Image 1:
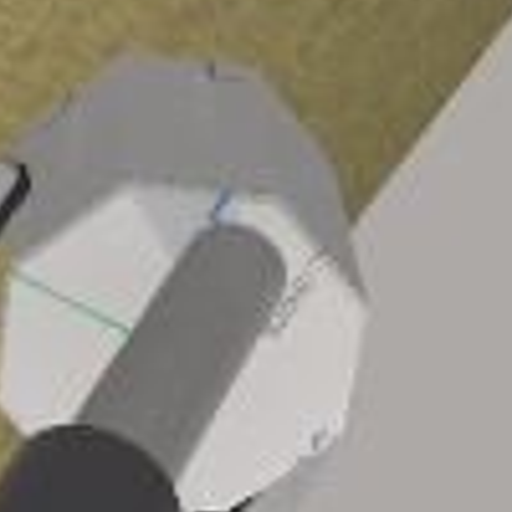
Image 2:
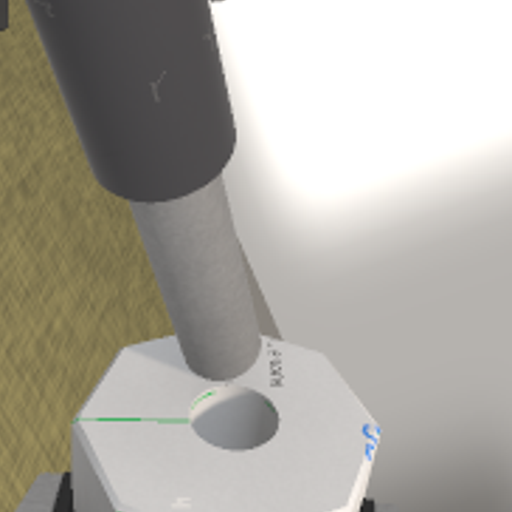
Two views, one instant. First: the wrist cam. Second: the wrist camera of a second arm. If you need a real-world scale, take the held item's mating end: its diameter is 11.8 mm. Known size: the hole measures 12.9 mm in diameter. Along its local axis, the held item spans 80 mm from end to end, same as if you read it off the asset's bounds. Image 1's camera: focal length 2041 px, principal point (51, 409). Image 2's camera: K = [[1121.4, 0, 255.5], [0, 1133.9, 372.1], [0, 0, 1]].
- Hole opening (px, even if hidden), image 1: (187, 352)
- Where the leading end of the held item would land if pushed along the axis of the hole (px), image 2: (220, 357)
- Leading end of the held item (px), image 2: (222, 346)
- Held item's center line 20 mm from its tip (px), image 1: (177, 365)
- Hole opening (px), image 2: (234, 417)
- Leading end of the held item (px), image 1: (235, 270)
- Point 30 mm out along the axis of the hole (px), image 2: (255, 246)
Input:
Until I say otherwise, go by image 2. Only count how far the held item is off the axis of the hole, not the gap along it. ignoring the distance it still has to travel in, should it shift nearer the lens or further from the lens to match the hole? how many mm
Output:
nearer the lens, 12.0 mm
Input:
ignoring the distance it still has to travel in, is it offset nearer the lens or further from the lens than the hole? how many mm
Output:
further from the lens, 12.0 mm
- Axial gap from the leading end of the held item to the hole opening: 2.3 mm
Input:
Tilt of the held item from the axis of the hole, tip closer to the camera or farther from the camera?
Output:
Farther
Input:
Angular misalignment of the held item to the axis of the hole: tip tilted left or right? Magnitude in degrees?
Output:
12° right
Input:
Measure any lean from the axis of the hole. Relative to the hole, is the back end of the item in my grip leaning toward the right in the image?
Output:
No
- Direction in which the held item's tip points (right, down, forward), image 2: [0.13, 0.51, 0.85]
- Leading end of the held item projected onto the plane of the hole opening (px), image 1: (234, 261)
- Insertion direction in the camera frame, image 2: [-0.10, 0.73, 0.68]
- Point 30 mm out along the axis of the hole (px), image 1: (197, 489)
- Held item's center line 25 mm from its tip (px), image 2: (191, 244)
